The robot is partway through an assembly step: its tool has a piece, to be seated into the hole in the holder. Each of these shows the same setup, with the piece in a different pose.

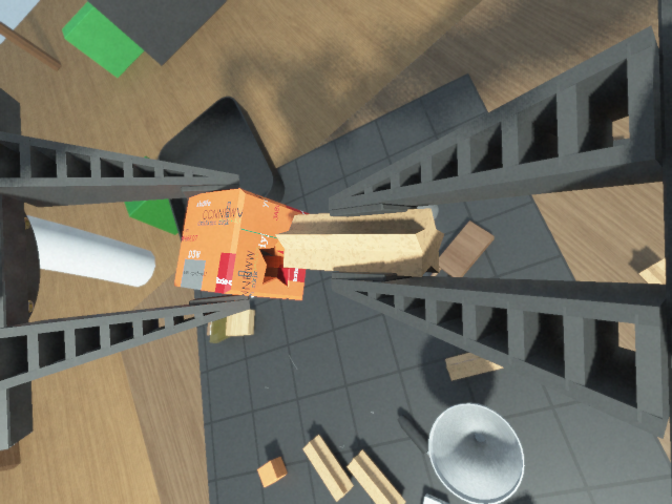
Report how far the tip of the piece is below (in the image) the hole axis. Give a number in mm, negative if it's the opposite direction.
-8

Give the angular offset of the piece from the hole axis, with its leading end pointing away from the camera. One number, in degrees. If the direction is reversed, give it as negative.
0

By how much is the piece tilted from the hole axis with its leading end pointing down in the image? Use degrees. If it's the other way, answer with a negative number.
0
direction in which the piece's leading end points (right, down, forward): [-0.79, -0.02, 0.61]

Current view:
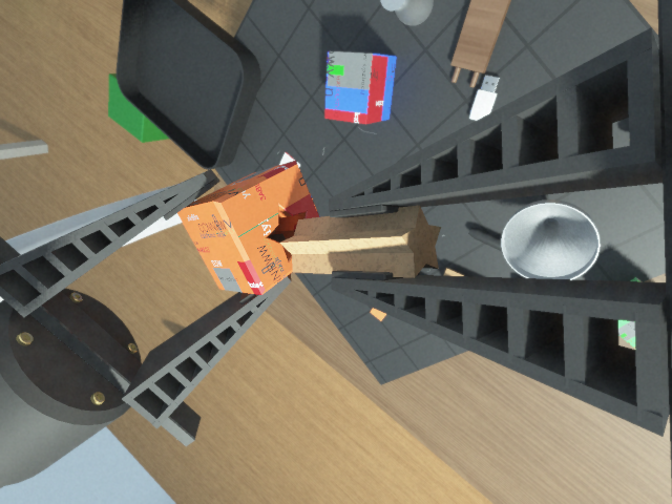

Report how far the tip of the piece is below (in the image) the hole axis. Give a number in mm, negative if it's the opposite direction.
6

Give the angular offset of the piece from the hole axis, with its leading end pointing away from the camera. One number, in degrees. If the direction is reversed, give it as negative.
0

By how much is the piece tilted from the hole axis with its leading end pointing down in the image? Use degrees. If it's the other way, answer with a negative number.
0
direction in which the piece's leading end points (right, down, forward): [-0.70, 0.02, 0.72]

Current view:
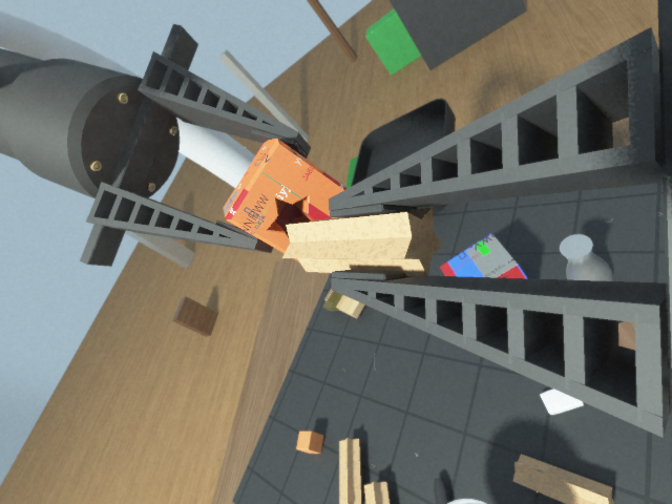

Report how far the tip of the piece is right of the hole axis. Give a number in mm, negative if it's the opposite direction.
1

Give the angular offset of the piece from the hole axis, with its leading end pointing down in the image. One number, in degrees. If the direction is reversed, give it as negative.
11

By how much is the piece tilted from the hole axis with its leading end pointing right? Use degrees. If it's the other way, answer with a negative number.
-26
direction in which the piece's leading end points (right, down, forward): [-0.70, 0.02, 0.72]

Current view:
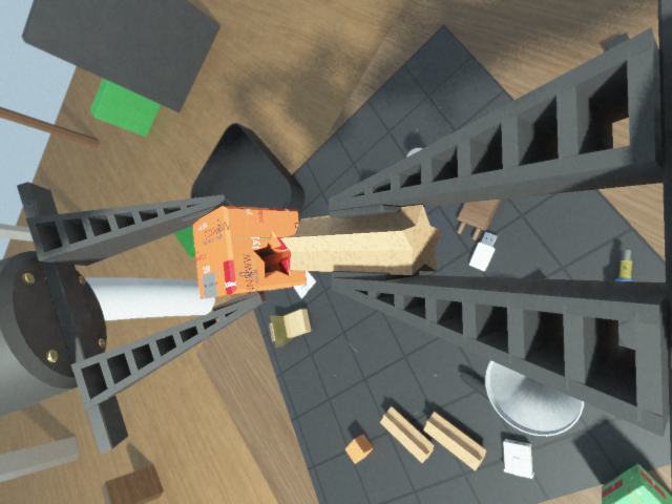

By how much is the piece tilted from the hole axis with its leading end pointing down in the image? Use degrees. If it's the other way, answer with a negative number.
-9
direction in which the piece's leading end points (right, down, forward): [-0.70, 0.02, 0.72]

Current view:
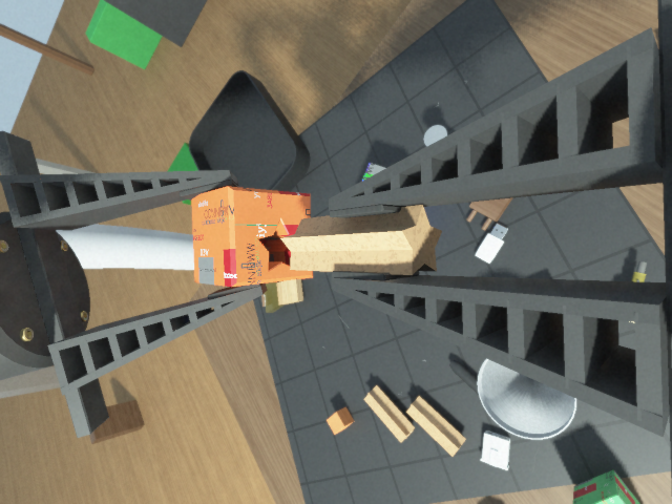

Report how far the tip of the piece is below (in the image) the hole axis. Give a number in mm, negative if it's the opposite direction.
0

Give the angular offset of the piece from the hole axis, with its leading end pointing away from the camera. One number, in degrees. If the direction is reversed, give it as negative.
0

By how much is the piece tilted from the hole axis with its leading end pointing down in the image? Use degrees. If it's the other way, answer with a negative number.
0
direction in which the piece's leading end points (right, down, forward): [-0.70, 0.02, 0.72]

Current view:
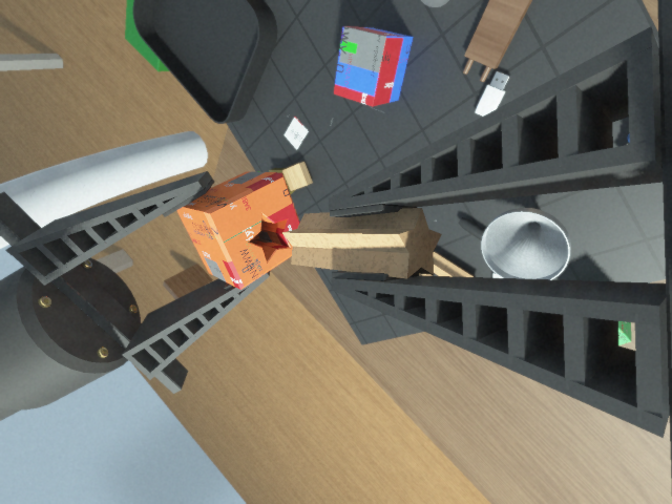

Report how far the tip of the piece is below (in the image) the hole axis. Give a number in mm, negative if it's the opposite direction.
-2

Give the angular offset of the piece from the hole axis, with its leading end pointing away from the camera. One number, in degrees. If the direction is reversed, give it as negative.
2

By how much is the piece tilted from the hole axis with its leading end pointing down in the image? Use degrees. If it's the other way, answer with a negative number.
7
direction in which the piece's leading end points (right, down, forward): [-0.67, -0.04, 0.74]

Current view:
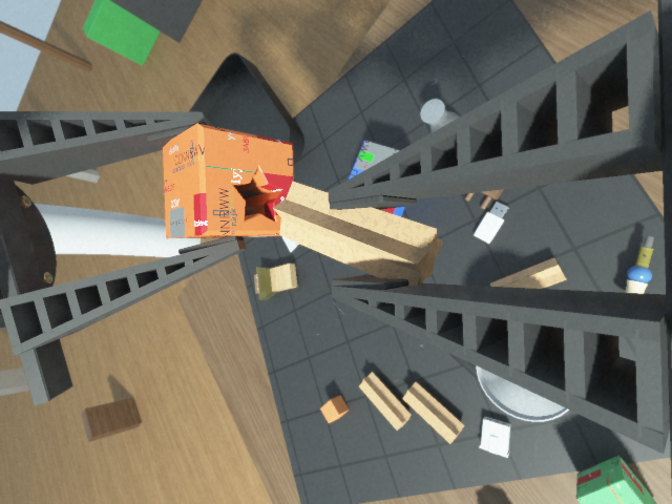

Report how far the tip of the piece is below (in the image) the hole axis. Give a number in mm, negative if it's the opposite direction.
7

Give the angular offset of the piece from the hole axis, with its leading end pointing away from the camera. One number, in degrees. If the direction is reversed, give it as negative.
-11

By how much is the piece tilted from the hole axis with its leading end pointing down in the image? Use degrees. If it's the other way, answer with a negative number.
-24
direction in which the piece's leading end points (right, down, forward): [-0.82, -0.33, 0.47]

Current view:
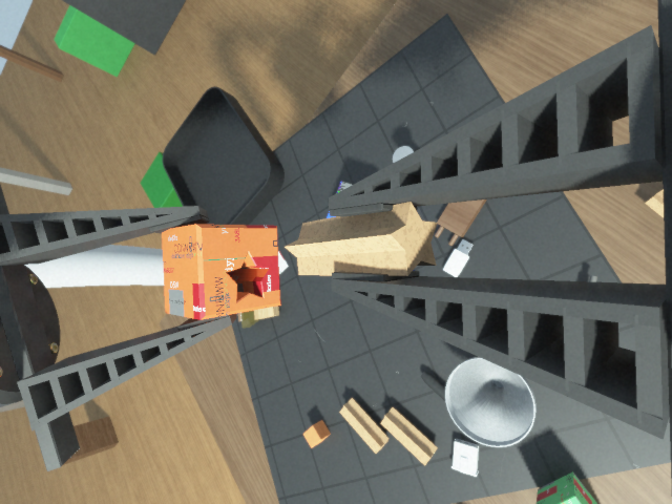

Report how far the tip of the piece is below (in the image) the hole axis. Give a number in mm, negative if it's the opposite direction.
-12

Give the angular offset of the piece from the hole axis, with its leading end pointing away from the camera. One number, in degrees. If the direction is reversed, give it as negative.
9

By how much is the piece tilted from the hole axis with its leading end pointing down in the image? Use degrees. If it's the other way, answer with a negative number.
1
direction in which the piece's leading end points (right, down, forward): [-0.62, 0.06, 0.78]
